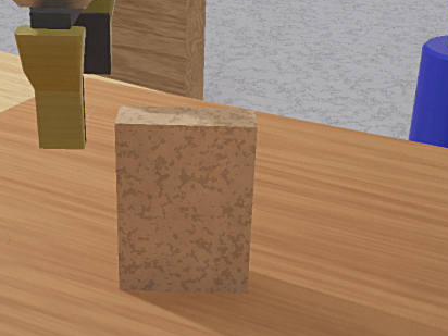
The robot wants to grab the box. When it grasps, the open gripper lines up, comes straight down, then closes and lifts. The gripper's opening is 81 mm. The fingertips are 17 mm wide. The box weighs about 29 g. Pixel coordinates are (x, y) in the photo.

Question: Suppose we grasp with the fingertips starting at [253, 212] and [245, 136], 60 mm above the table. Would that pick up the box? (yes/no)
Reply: yes
